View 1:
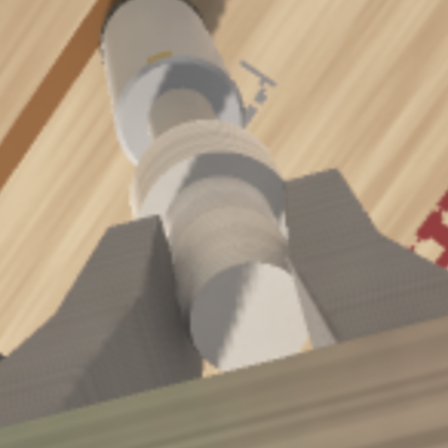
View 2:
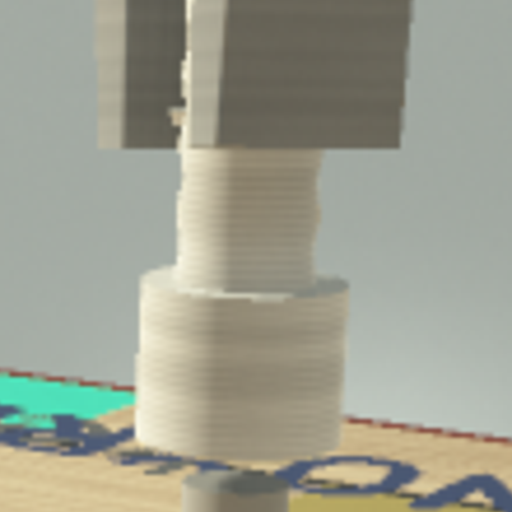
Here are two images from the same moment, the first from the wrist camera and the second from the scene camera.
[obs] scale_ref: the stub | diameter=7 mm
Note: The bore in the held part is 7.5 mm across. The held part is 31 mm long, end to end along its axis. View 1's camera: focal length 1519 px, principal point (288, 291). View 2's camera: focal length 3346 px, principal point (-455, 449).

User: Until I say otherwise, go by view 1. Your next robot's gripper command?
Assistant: It's lined up and straight, so slide it straight on.
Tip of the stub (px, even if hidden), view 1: (202, 183)
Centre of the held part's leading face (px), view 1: (205, 192)
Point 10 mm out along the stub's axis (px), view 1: (214, 216)
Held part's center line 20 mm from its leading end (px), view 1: (232, 268)
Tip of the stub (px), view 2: (235, 482)
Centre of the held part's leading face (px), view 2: (236, 442)
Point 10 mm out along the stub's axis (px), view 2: (243, 334)
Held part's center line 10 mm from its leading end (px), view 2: (244, 293)
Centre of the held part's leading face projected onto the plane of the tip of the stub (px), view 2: (235, 482)
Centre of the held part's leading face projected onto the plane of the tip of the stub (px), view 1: (202, 183)
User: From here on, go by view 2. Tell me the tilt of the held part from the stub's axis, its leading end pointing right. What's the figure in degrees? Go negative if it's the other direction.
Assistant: 0
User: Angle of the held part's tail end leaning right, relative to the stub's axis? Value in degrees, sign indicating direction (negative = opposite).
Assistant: 0
